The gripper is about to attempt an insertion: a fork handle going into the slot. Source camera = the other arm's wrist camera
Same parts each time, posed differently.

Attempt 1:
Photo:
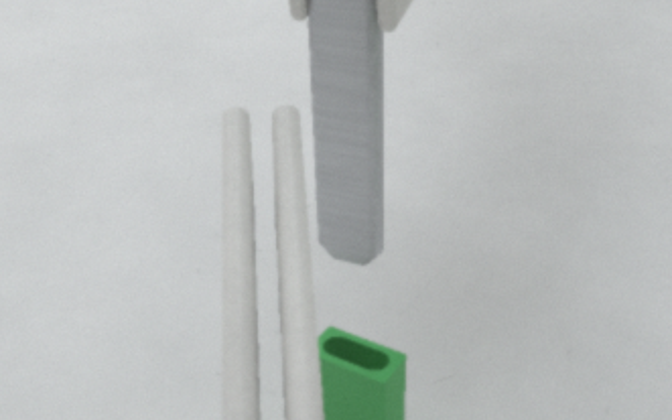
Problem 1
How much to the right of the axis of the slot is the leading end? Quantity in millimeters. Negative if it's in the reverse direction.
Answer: -1.1
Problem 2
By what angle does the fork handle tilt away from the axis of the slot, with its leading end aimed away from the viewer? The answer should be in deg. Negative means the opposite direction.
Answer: 4
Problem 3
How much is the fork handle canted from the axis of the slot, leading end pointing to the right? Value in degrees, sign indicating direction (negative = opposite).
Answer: 1
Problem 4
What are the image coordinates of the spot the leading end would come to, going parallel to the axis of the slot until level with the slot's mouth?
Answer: (351, 349)
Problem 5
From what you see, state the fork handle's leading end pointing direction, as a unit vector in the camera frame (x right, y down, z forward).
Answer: [0.09, 0.83, 0.55]

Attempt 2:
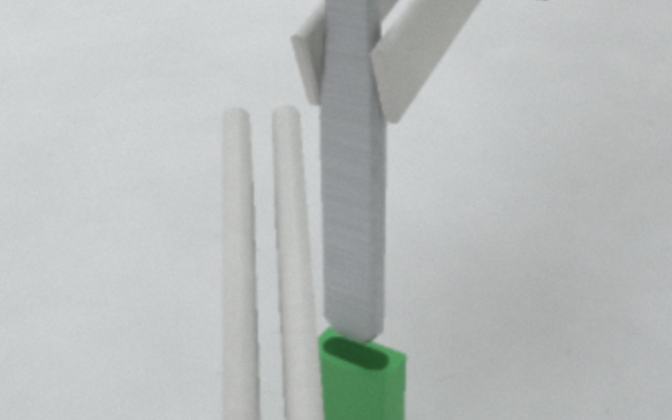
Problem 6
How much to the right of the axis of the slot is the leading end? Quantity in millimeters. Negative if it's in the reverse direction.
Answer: -0.4
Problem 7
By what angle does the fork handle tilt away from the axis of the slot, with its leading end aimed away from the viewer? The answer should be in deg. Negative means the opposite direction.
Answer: 0
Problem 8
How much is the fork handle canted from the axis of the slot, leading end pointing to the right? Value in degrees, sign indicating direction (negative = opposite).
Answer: 0
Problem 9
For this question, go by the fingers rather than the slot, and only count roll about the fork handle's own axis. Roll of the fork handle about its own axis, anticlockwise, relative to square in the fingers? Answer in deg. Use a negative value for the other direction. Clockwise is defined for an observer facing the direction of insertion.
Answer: 0
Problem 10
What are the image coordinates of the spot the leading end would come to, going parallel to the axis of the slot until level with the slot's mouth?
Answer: (353, 353)
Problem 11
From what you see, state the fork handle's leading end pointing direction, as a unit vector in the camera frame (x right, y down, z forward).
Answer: [0.07, 0.87, 0.50]
